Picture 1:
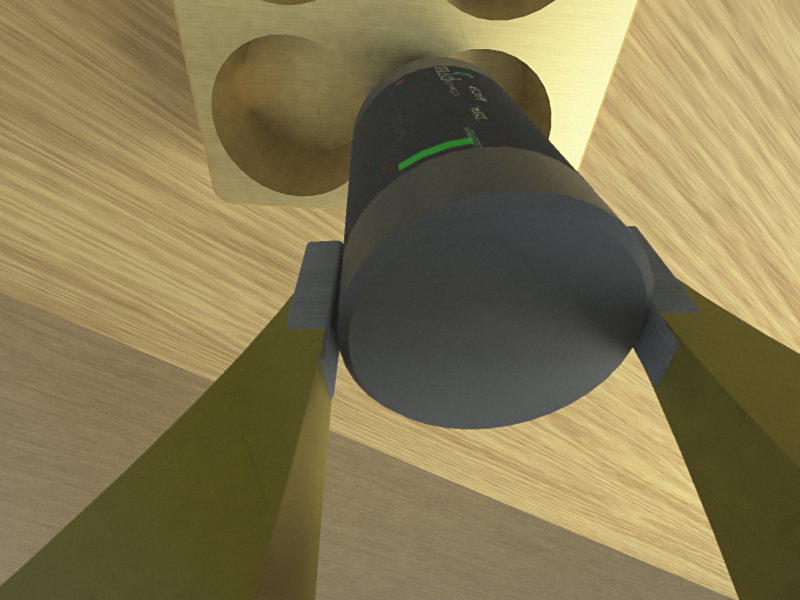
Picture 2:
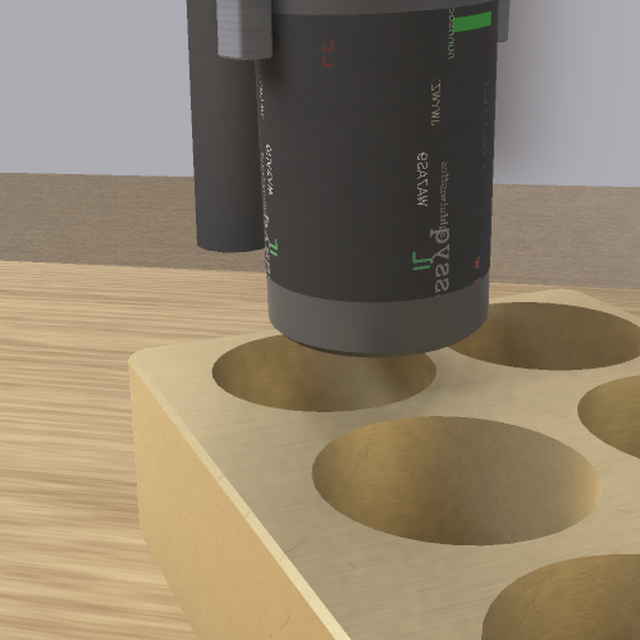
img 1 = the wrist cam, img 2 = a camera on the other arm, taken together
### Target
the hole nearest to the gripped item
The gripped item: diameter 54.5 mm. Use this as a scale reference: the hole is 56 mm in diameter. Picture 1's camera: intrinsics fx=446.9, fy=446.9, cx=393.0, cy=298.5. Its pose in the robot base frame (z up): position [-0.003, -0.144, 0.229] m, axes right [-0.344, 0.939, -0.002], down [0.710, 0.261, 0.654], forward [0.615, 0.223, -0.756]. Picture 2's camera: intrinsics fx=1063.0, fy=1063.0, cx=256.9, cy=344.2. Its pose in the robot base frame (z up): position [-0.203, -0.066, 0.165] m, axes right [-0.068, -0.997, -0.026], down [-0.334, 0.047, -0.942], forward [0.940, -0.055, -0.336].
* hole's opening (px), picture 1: (471, 136)
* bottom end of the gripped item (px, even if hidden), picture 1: (432, 145)
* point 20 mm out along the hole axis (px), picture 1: (479, 159)
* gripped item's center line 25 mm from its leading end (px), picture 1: (442, 176)
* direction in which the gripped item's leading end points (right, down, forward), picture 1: [-0.04, -0.63, 0.78]
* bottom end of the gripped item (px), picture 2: (377, 317)
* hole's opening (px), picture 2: (323, 367)
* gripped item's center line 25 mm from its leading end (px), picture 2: (376, 221)
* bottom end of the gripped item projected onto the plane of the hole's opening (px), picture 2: (376, 359)
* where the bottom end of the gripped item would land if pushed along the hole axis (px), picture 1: (430, 133)
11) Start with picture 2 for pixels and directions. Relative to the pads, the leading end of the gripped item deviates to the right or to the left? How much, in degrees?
3° right
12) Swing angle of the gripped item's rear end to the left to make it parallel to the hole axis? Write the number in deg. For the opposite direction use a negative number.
-1
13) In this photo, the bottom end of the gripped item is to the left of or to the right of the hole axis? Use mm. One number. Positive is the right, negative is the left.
13.4
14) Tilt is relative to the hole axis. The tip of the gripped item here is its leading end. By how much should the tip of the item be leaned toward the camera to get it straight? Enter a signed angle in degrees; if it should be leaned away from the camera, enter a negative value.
3°
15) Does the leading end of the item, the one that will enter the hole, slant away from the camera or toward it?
away
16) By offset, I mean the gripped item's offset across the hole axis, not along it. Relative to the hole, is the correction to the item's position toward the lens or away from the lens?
Toward the lens
